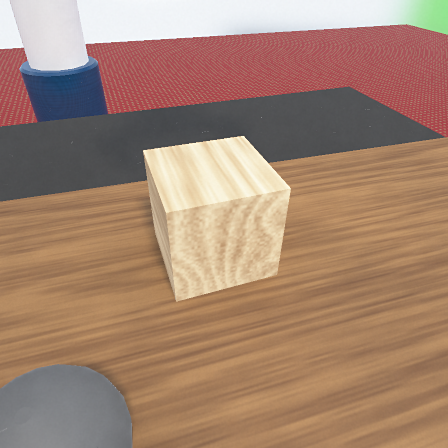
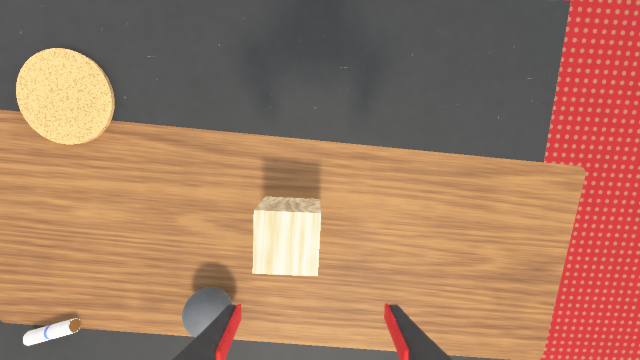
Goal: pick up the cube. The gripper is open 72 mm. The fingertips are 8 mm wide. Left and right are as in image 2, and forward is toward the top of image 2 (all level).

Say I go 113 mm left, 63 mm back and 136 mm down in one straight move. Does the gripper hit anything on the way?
No
